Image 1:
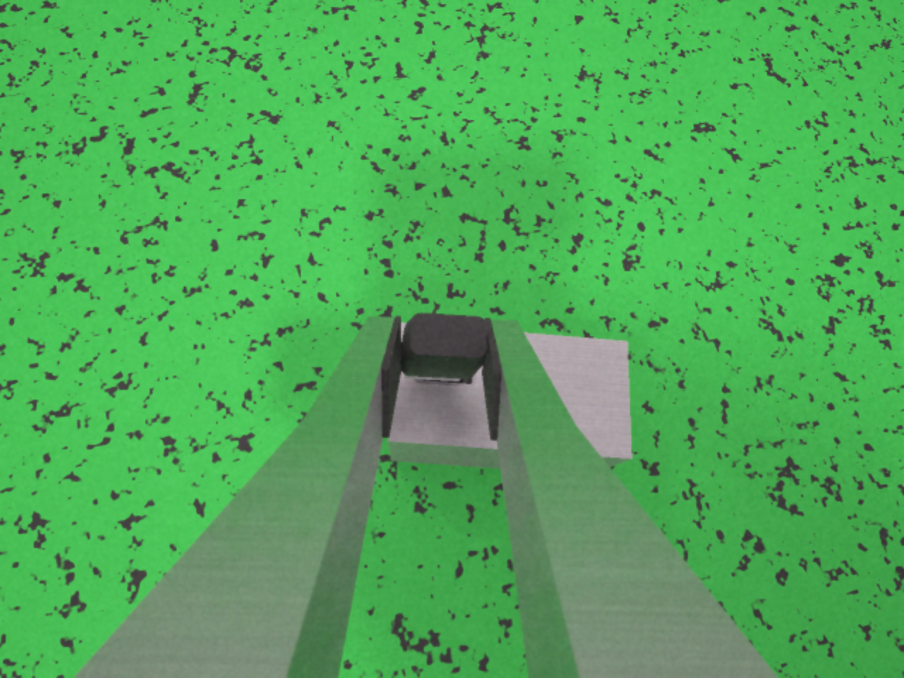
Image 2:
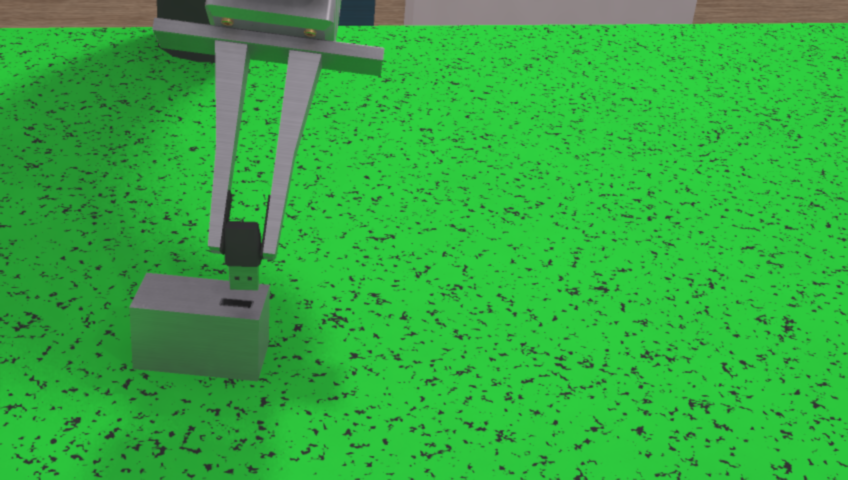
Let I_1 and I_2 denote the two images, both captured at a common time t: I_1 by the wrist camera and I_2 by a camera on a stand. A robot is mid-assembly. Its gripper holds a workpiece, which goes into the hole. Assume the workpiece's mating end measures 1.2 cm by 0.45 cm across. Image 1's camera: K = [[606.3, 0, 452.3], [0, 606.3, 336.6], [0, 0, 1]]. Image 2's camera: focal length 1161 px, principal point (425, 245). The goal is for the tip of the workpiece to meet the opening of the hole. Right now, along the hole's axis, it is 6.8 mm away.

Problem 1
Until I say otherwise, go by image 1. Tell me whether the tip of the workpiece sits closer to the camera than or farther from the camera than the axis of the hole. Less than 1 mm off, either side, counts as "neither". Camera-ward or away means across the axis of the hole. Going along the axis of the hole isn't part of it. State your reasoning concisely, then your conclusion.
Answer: Image 1: tip at (432, 369), hole at (445, 371)
Image 2: tip at (244, 287), hole at (236, 303)
Let g be the gap along the axis, d the offset away from image 1's camera, and s the offset to the right in image 1
s ≈ -2.8 mm
In image 1 it looks -0.3 mm out along the axis: 0.28 g + 0.96 d + 0.03 s = -0.3
In image 2 it looks 6.4 mm out along the axis: 0.83 g - 0.53 d + 0.16 s = 6.4
Solving: g = 6.8 mm, d = -2.2 mm
So: closer

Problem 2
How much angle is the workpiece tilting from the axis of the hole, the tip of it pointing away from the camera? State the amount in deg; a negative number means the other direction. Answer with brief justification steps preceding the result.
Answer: Tip at (432, 369)
20 mm back along its center line: (442, 347)
If it were straight, that would be at (437, 339)
The difference has a component of 6.8 px closer to the camera
At about 5.16 px/mm, that's 6.8 / 5.16 = 1.3 mm
Its rear end leans asin(1.3 / 20) = 4° that way, so its tip points farther from the camera
So: 4

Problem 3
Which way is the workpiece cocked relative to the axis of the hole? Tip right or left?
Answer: left
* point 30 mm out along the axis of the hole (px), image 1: (455, 325)
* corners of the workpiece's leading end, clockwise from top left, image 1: (405, 358), (460, 361), (459, 381), (404, 378)
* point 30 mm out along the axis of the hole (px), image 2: (236, 241)
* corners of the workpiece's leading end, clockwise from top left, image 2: (231, 285), (259, 285), (258, 290), (229, 290)
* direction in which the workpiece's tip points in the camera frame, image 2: [-0.03, 0.90, 0.44]
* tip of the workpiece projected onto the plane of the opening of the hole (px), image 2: (244, 301)
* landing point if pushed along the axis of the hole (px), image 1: (431, 378)
